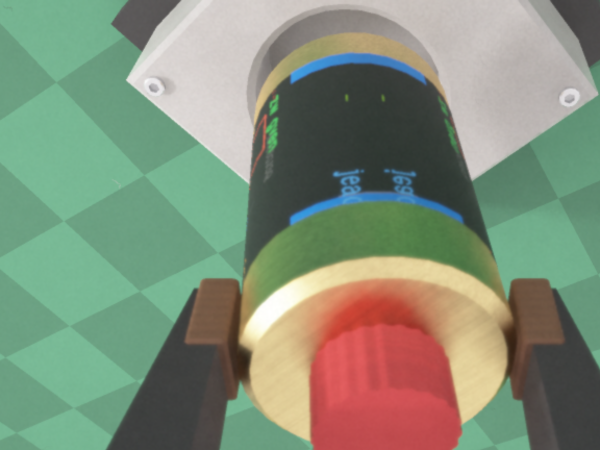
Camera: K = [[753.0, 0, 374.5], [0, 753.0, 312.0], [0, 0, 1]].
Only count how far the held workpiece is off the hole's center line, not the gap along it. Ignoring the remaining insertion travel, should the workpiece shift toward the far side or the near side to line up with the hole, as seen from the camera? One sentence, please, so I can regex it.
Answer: It should shift toward the far side.
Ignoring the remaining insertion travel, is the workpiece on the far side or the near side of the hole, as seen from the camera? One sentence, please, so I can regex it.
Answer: It is on the near side.
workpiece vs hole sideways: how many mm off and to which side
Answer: 1.2 mm, right
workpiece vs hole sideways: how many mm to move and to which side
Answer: 1.2 mm, left
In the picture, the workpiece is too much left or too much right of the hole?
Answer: Too much right
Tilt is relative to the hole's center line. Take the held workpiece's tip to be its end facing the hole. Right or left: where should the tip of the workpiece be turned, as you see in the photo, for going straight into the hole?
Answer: right
